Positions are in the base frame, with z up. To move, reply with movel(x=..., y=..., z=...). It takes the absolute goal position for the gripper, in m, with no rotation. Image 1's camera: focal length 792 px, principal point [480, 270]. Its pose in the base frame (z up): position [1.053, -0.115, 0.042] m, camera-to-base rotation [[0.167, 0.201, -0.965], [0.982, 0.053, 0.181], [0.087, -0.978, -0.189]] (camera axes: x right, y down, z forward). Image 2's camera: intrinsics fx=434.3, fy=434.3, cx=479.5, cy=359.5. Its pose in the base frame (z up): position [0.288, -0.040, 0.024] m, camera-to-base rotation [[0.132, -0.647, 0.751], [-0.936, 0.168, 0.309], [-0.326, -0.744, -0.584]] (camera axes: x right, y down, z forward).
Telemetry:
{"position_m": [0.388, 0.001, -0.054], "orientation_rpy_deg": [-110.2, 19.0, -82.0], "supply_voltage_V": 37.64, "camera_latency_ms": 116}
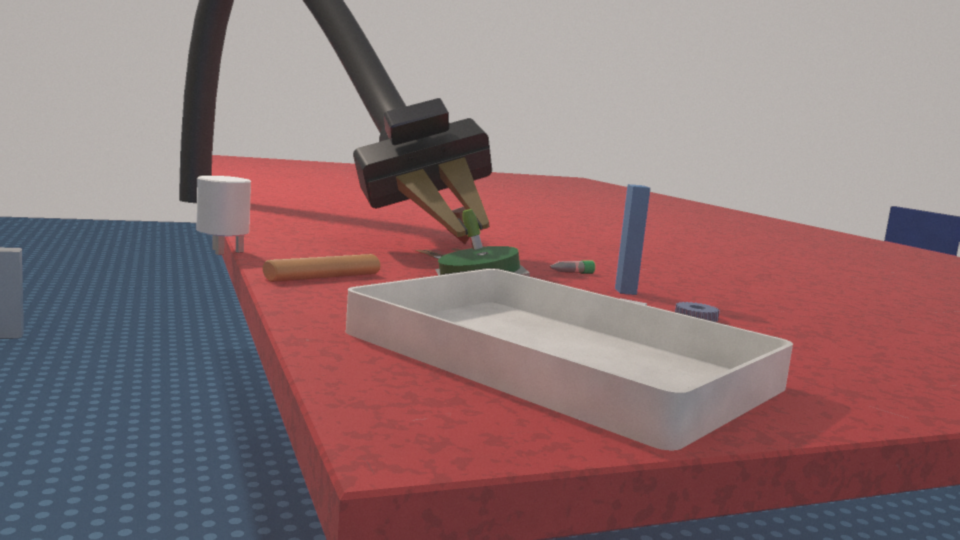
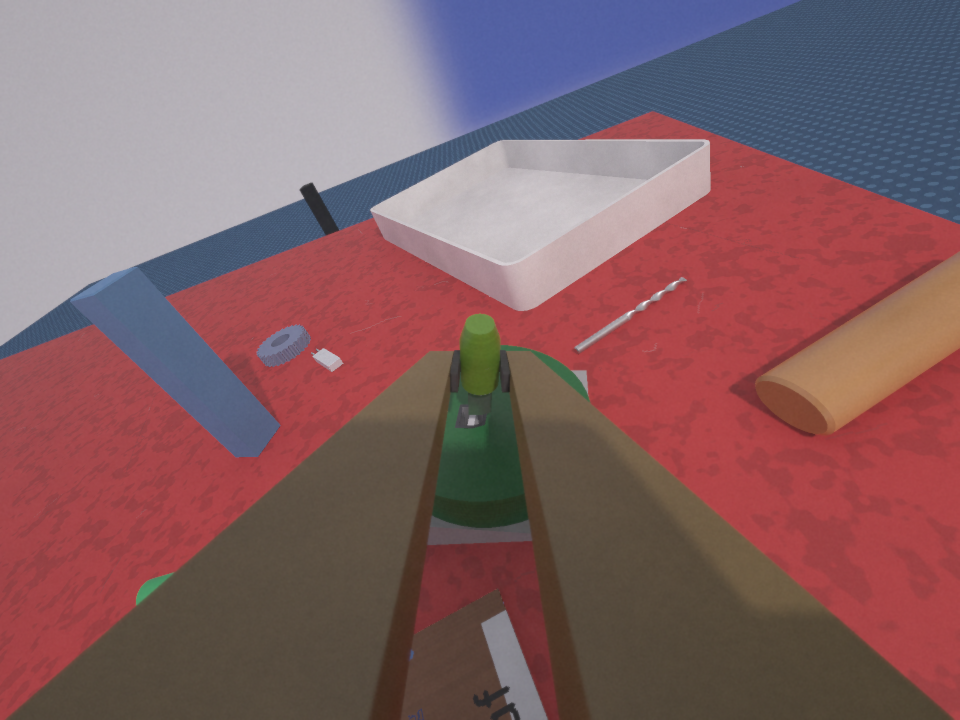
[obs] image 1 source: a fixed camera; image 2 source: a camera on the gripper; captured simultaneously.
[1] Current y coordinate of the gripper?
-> 0.001

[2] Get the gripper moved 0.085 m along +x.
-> movel(x=0.473, y=0.001, z=-0.054)
